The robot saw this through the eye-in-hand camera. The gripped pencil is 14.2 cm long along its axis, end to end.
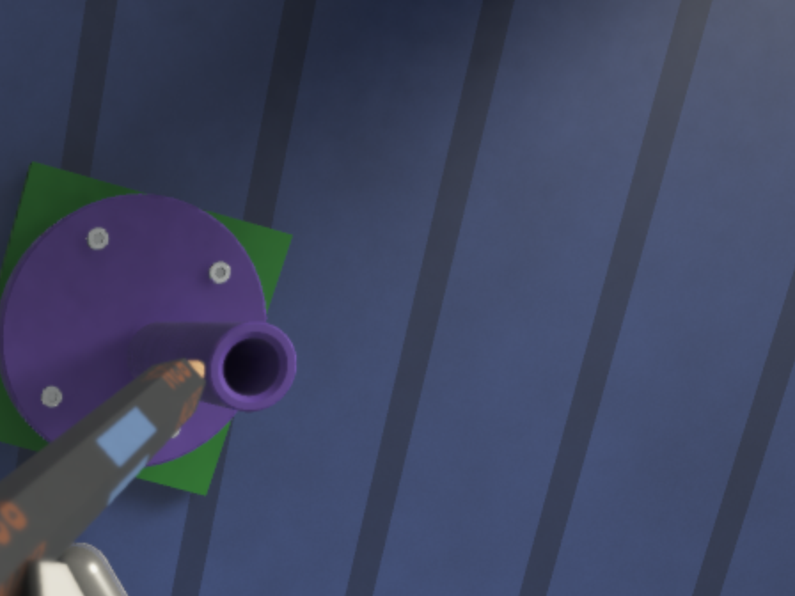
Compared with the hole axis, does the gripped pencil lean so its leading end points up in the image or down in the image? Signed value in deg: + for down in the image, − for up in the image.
-11
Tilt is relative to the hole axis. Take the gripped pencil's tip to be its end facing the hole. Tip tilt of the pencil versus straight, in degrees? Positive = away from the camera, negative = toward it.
+24°
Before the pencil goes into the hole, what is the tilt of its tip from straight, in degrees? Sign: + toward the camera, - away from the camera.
-24°
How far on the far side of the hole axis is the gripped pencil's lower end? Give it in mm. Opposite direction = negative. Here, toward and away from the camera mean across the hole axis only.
-10.9
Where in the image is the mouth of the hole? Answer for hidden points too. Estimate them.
(253, 367)
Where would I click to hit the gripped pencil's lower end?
(201, 364)
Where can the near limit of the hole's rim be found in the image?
(225, 363)
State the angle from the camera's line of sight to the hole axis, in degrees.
18°
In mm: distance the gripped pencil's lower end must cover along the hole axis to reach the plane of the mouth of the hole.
6.9 mm
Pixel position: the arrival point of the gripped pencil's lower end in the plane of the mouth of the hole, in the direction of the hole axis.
(190, 362)
